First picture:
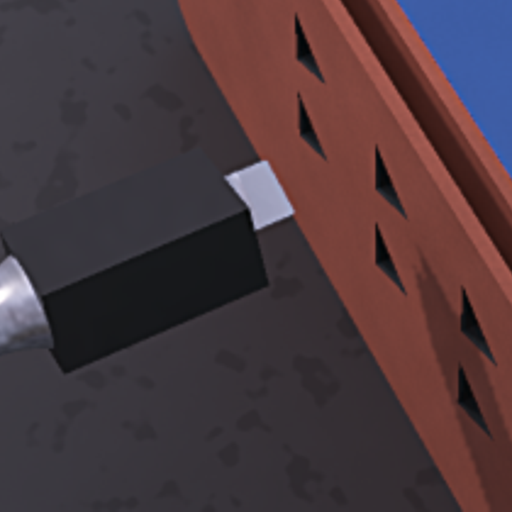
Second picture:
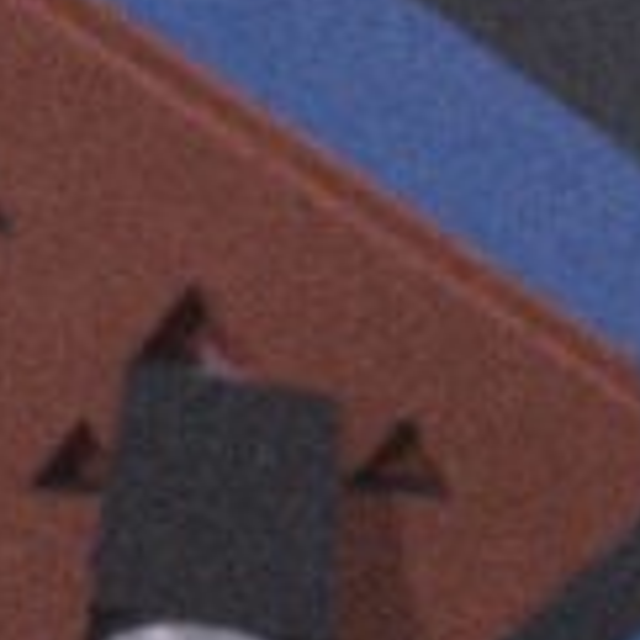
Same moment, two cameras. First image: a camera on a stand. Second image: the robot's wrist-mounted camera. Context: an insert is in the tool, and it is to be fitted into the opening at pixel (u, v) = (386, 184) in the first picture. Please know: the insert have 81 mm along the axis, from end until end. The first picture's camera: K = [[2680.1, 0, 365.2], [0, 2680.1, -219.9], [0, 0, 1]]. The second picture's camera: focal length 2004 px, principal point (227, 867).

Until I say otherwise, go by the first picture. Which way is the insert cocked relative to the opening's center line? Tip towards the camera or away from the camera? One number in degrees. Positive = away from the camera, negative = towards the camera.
0
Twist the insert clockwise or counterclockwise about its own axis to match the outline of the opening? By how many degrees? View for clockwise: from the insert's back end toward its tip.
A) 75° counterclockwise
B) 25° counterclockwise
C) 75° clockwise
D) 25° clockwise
D
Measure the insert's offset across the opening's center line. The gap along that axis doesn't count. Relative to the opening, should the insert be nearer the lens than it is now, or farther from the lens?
Farther
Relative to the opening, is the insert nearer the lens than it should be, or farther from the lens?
Nearer
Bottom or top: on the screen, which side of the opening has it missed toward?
top
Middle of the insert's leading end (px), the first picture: (280, 195)
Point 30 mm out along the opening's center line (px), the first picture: (200, 264)
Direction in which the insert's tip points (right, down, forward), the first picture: [0.89, -0.34, 0.30]
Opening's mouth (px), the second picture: (188, 340)
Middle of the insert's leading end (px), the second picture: (225, 388)
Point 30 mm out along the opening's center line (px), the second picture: (168, 538)
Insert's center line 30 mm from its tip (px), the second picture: (207, 611)
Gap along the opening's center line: 16.9 mm
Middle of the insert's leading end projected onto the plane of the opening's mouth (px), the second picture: (234, 281)
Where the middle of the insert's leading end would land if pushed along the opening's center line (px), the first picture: (385, 150)
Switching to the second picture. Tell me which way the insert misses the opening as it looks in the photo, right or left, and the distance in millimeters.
Right, 4.0 millimeters
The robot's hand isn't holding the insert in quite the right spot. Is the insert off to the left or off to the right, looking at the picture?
It's off to the right.
